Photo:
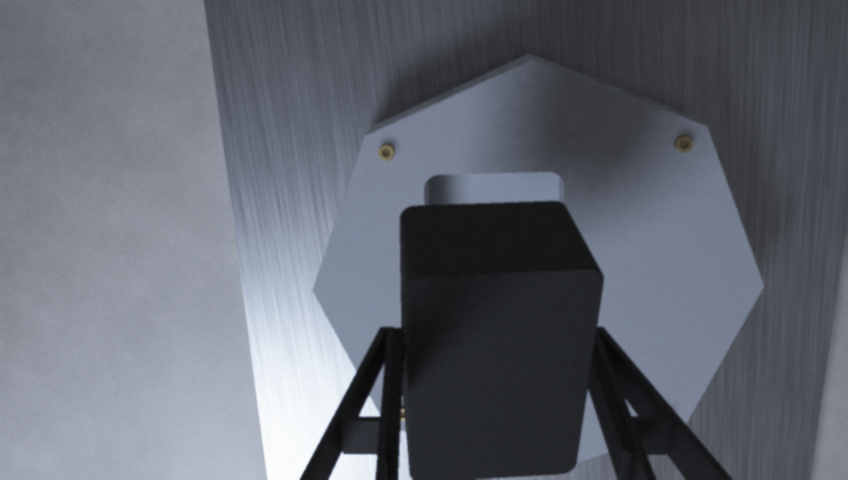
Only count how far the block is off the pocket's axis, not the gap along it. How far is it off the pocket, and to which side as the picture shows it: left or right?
4 mm to the left
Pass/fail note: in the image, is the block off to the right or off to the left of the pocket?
Off to the left
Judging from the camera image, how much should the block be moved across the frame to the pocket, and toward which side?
4 mm toward the right
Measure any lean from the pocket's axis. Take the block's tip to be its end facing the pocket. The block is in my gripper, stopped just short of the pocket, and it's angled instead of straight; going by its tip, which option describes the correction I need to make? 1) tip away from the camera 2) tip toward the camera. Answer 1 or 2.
1
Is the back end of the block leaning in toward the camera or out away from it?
away
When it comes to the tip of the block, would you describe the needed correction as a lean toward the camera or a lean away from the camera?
Away
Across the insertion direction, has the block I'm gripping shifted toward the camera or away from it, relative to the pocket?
It has shifted toward the camera.
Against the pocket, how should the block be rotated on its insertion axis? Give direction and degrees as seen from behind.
Anticlockwise 3°
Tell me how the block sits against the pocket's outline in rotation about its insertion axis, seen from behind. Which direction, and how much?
Clockwise, 3 degrees
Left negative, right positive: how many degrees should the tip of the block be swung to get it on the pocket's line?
9°
